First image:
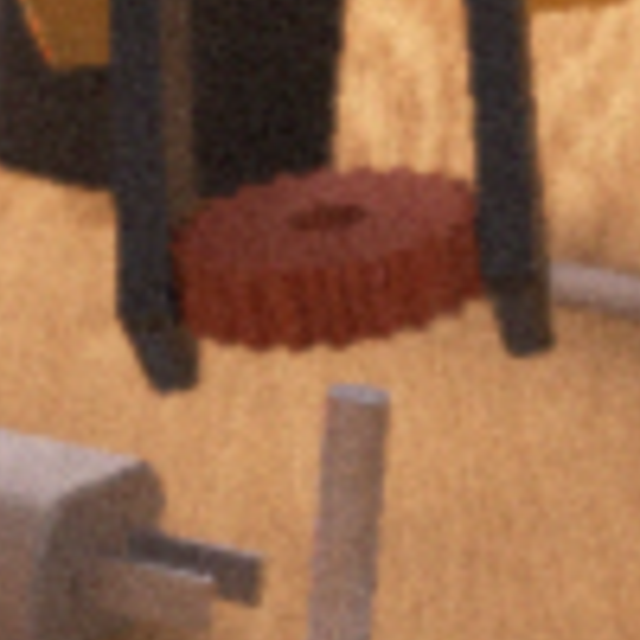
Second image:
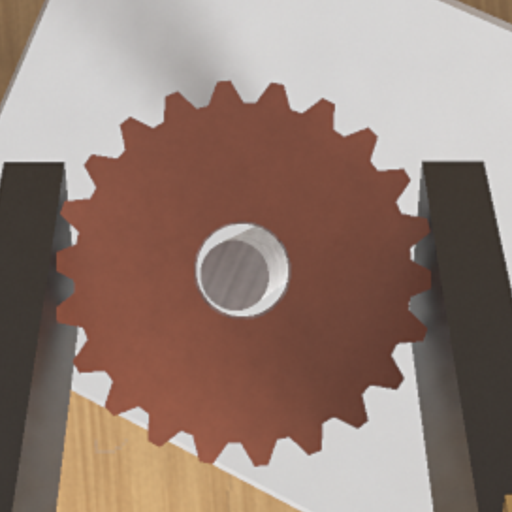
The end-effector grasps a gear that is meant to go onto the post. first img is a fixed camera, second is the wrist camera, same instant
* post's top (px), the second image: [234, 275]

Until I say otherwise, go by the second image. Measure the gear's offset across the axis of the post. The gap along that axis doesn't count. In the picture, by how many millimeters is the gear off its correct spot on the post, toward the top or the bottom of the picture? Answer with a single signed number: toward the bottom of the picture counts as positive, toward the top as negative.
-1.9 mm

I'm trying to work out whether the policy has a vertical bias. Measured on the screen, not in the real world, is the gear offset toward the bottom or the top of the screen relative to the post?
Top
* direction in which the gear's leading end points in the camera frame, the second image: [0.04, 0.12, 0.99]
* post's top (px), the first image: [358, 392]
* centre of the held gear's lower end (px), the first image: [337, 296]
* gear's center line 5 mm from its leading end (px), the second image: [242, 270]
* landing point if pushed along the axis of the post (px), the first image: [329, 394]
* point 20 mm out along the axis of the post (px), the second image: [186, 304]

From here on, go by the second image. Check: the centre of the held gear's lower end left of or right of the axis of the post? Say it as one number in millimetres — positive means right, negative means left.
2.9
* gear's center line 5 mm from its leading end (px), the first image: [331, 251]

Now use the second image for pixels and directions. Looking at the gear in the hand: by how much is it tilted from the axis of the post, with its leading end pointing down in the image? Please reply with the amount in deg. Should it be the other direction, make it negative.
6.9
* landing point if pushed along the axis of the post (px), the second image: [263, 257]
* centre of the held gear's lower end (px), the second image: [242, 269]
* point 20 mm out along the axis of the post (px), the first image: [374, 204]

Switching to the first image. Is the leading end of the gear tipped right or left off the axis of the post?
right
